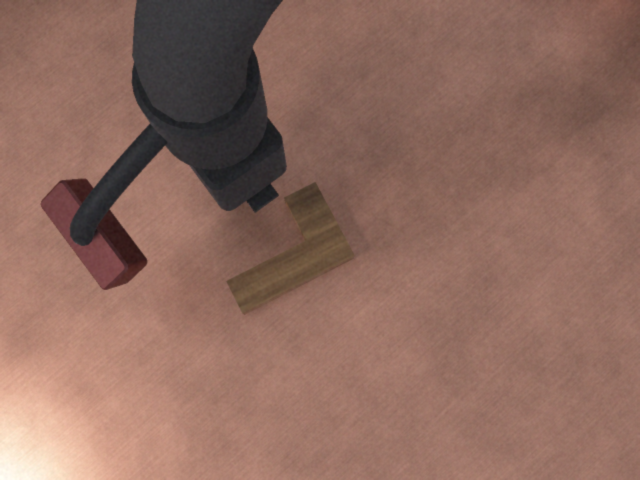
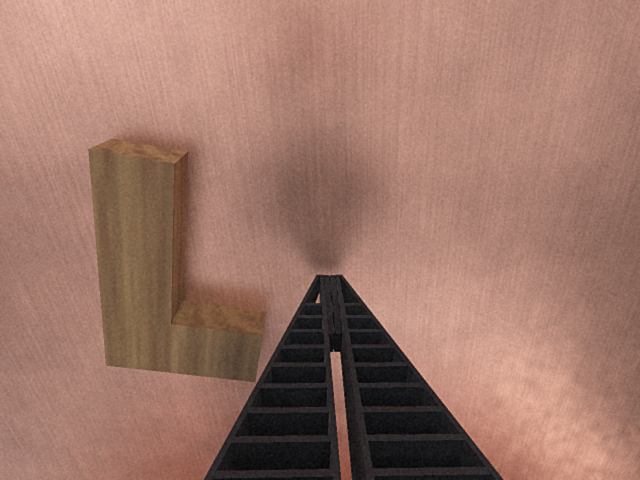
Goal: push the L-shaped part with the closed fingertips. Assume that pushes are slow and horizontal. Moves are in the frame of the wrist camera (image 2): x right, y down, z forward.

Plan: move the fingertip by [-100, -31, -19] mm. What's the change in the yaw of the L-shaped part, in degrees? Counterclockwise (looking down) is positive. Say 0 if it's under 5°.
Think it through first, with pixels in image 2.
The push goes from [329, 283] to [70, 207].
In image 2, it goes mostly left.
The center of mass is at [167, 289].
The push's line passes above the center of mass.
Pushing left, above the center of mass, turns it counterclockwise.
Answer: 42
